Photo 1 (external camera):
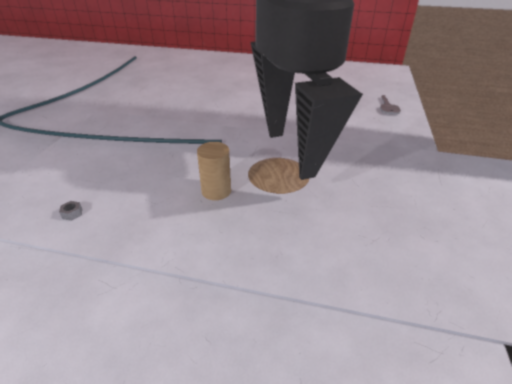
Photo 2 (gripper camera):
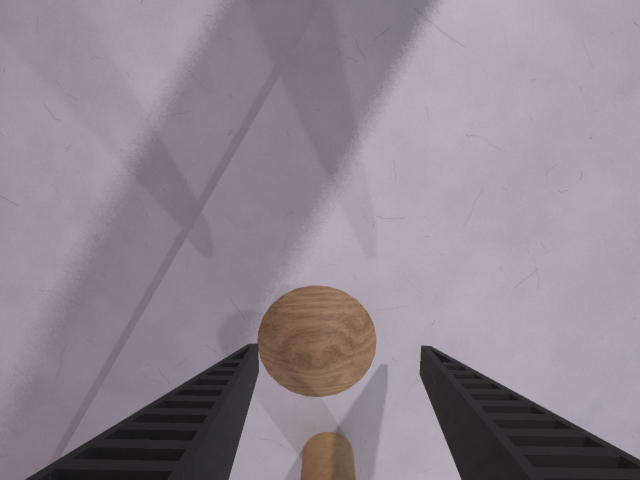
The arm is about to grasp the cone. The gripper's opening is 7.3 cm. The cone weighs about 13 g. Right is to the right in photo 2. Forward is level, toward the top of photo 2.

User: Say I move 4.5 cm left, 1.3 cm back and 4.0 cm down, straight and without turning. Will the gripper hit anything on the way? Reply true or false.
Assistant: true
